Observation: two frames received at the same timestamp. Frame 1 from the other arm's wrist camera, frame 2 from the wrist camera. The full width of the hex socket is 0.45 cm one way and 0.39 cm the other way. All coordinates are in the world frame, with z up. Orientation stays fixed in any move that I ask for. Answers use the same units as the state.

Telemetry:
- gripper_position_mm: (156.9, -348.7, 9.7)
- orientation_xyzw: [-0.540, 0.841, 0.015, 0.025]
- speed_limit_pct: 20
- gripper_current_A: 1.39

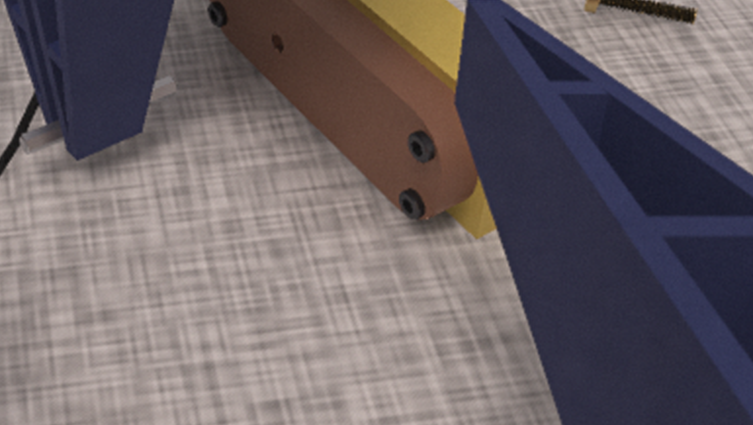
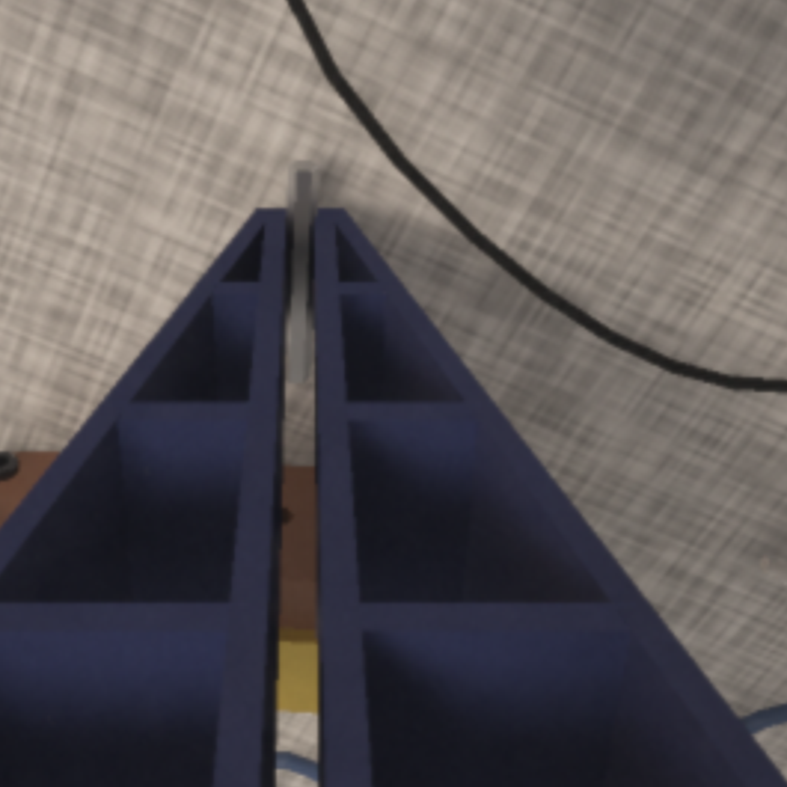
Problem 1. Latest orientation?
[-0.540, 0.841, 0.015, 0.025]
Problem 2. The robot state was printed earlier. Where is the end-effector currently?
(156.9, -348.7, 9.7)
